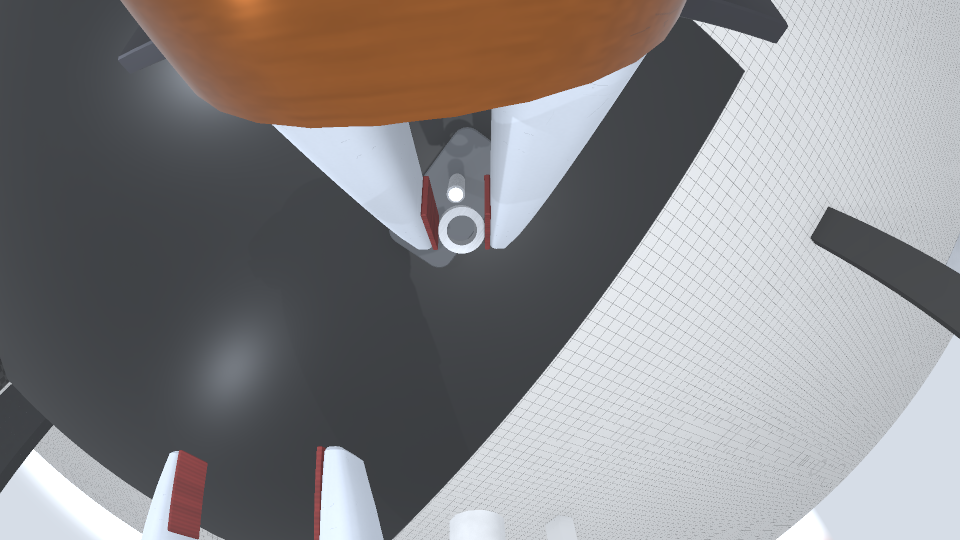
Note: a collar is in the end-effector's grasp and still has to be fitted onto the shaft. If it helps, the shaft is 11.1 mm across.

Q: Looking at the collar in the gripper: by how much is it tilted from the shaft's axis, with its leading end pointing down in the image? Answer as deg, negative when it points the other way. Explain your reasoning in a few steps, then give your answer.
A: Leading end at x=460, y=227
10 mm back along its center line: x=461, y=230
If it were straight, that would be at x=460, y=234
The difference has a component of 3.9 px up in the image
At about 2.29 px/mm, that's 3.9 / 2.29 = 1.7 mm
Its back end leans asin(1.7 / 10) = 10° that way, so its leading end points down in the image
Final answer: 10
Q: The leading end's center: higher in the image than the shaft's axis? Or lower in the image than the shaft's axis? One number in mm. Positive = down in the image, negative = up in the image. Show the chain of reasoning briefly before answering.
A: Leading end at x=460, y=227, shaft at x=455, y=194
Gap along the axis ≈ 64.5 mm
Pushed straight on, it lands at x=461, y=195
Its miss has a component of 0.8 px down in the image
Scale that way ≈ 1.62 px/mm
Offset = 0.8 / 1.62 = 0.5 mm
Final answer: 0.5
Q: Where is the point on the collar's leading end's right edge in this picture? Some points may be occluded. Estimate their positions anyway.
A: x=482, y=226
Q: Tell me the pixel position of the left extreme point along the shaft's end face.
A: x=448, y=194
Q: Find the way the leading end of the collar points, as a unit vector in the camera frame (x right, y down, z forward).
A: [-0.10, -0.25, 0.96]
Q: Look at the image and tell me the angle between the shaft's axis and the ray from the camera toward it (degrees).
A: 12°
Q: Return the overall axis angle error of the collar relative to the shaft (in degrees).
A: 11°
